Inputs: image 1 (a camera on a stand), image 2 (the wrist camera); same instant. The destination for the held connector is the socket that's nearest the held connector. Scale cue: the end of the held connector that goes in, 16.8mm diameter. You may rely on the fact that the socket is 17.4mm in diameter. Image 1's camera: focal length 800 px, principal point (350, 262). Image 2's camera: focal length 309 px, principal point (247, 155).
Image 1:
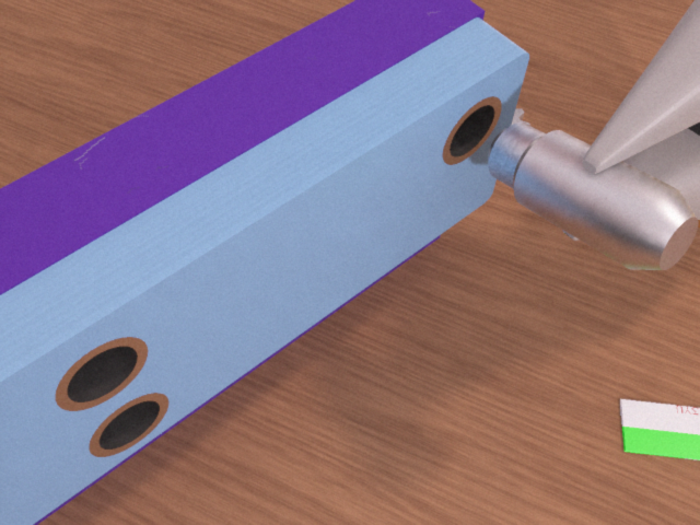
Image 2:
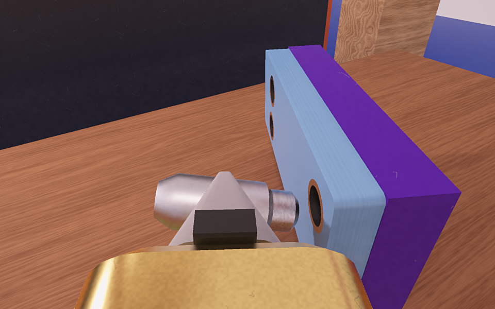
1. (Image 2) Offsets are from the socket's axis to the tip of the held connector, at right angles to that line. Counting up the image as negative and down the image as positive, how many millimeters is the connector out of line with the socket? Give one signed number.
+2 mm
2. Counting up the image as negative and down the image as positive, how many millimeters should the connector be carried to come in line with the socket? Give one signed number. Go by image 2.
-2 mm
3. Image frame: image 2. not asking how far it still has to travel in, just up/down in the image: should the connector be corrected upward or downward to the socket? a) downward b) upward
b
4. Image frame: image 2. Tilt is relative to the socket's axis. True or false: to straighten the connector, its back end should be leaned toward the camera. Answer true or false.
false
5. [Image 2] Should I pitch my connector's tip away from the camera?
No.
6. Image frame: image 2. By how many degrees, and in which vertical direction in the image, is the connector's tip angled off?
9.6° down
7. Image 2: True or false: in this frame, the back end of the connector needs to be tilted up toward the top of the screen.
False
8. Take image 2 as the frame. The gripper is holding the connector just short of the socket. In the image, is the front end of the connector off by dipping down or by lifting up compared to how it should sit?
down
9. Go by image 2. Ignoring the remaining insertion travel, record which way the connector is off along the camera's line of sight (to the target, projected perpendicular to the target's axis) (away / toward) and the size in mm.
Toward, 2 mm
